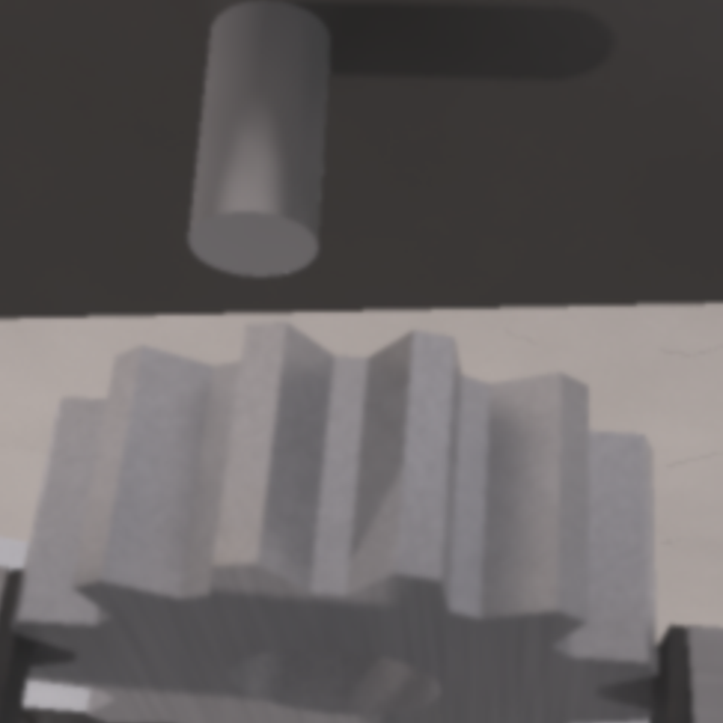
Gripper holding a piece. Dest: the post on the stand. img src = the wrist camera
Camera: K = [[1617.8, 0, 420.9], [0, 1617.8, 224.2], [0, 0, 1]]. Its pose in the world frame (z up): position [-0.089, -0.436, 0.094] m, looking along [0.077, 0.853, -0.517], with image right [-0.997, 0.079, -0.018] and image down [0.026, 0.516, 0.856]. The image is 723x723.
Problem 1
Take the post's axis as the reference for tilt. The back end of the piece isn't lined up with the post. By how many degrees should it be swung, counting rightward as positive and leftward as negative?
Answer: +2.6°
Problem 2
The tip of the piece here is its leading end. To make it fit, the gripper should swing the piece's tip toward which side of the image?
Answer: Left
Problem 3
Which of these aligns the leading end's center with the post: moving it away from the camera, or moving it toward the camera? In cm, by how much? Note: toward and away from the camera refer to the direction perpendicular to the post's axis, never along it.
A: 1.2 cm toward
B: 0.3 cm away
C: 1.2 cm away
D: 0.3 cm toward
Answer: C
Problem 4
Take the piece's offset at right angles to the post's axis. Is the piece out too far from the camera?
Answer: No
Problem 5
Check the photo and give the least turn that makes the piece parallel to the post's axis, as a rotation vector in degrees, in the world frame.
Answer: [-2, -2, 0]
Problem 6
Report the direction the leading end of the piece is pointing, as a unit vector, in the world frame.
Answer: [-0.04, 0.04, -1.00]
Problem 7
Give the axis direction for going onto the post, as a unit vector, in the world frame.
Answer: [0.00, 0.00, -1.00]
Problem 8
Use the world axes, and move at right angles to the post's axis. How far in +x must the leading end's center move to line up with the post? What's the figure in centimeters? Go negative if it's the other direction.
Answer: 1.0
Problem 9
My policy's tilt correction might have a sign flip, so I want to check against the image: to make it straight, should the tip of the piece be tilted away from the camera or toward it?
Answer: The tip should be tilted toward the camera.
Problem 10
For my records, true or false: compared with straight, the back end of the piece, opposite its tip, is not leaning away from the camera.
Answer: True
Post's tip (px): [253, 244]
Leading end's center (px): [354, 469]
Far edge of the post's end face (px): [253, 275]
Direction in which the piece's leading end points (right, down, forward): [0.06, -0.84, 0.54]
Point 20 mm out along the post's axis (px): [234, 474]
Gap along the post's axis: 2.4 cm
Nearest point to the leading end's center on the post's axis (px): [230, 524]
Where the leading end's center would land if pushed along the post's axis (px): [367, 174]
